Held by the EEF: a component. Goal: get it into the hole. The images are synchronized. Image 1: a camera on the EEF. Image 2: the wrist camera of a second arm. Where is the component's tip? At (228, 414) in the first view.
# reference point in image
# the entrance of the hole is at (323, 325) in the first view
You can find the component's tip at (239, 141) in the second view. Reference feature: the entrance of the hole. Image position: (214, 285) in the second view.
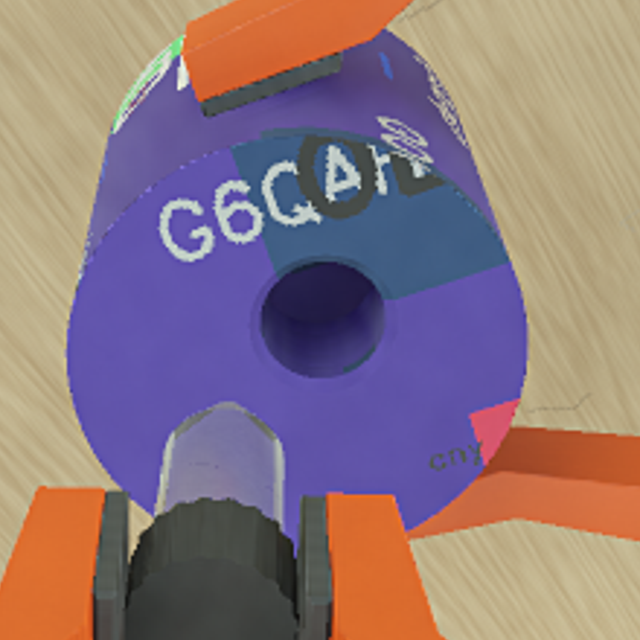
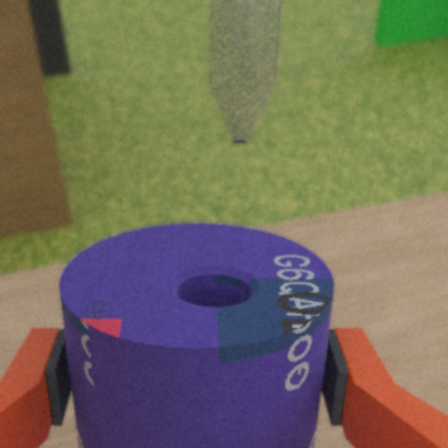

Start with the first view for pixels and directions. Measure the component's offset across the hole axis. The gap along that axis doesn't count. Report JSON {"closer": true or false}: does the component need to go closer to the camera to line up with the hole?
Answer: {"closer": false}
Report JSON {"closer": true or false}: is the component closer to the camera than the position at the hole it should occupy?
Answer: {"closer": true}
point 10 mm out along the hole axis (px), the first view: (326, 358)
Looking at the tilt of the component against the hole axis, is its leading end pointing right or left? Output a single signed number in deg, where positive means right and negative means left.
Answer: 2
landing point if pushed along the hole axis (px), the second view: (235, 263)
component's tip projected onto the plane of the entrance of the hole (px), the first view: (229, 318)
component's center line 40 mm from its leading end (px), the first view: (211, 606)
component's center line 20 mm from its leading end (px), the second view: (244, 33)
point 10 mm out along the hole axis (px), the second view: (215, 241)
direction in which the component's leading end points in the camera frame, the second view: [0.00, 0.85, 0.52]
